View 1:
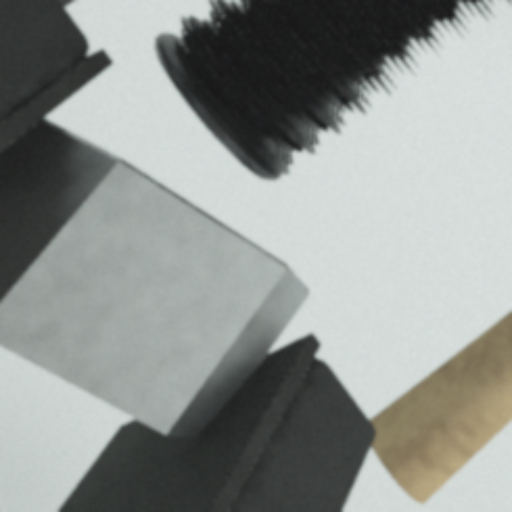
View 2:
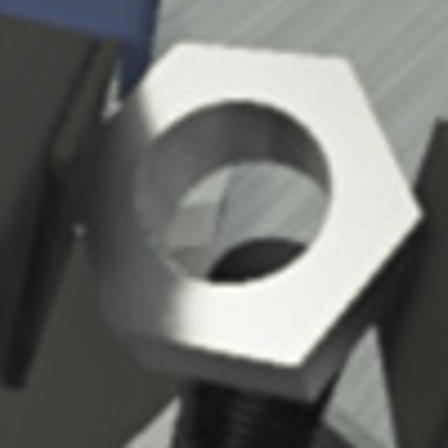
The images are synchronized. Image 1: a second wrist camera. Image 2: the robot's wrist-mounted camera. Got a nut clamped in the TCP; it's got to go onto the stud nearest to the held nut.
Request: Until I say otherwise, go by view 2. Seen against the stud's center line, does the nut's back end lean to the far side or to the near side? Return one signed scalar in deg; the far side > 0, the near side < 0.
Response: -19
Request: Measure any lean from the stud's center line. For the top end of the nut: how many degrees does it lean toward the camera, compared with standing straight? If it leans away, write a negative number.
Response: +19°
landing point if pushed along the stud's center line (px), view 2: (243, 286)
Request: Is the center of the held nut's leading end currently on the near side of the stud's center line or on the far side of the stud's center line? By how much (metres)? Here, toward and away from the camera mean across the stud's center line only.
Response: 0.000 m
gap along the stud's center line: 0.007 m
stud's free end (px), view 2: (281, 299)
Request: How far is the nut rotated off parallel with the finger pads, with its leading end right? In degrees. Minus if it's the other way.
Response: +18
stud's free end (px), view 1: (213, 111)
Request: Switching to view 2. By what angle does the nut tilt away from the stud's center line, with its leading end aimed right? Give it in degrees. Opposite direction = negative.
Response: +12
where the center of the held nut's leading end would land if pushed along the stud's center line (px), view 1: (243, 144)
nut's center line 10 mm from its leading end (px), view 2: (238, 204)
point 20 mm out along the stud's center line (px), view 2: (321, 169)
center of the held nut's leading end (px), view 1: (167, 199)
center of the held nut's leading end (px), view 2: (254, 244)
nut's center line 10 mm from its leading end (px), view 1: (78, 310)
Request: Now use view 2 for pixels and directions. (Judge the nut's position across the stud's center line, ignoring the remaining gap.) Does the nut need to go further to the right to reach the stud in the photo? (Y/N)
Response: Y
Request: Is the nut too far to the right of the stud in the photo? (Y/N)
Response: N
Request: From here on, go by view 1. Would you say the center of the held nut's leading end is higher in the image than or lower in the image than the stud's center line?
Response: lower
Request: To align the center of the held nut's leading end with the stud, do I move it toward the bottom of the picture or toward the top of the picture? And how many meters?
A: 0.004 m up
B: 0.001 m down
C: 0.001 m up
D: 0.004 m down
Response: A
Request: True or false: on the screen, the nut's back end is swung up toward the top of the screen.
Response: False
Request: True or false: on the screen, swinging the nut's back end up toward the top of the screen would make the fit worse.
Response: False
